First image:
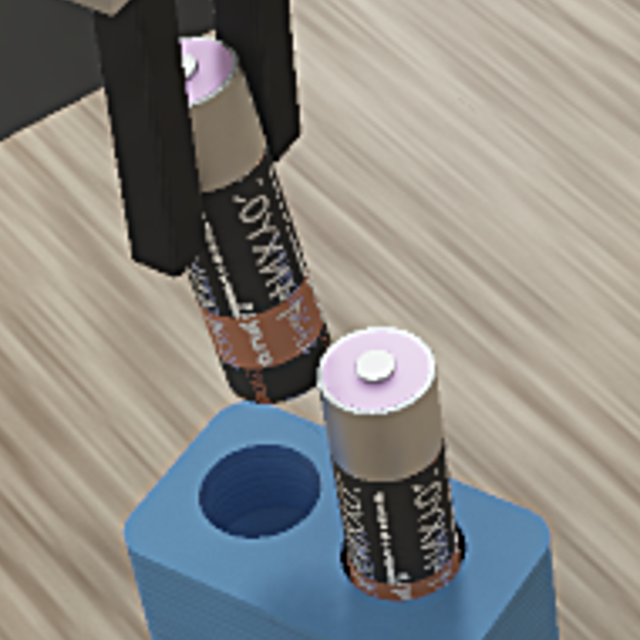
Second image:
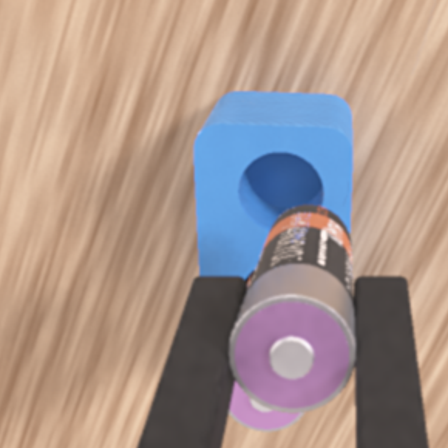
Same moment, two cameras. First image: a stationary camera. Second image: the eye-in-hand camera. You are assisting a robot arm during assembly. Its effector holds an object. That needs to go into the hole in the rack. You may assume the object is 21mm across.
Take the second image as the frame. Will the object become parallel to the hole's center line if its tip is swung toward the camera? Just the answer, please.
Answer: Yes

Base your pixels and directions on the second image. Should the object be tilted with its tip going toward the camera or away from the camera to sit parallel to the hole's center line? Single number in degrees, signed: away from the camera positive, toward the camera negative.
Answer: -9

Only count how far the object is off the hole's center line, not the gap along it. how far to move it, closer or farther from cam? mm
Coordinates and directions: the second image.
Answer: closer, 1.9 mm

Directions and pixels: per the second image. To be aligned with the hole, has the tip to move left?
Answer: Yes

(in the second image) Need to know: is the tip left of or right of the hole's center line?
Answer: Right

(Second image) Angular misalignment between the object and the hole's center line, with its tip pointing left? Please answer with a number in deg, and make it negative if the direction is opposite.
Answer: -1

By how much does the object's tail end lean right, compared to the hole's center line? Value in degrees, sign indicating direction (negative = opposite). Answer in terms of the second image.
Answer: -1
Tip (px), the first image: (281, 366)
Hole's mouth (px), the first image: (260, 490)
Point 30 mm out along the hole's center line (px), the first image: (238, 386)
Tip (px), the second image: (309, 245)
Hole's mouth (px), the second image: (281, 193)
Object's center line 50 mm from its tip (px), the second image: (298, 314)
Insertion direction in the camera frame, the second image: [0.00, -0.41, 0.91]
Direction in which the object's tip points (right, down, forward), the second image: [-0.01, -0.27, 0.96]
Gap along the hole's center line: 28.3 mm
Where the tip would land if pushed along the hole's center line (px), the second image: (313, 204)
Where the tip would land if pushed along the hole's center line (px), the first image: (299, 464)

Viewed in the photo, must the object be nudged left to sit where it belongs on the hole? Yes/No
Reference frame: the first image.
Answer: Yes

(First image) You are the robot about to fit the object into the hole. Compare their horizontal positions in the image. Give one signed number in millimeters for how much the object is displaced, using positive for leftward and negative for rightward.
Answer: -8.5 mm
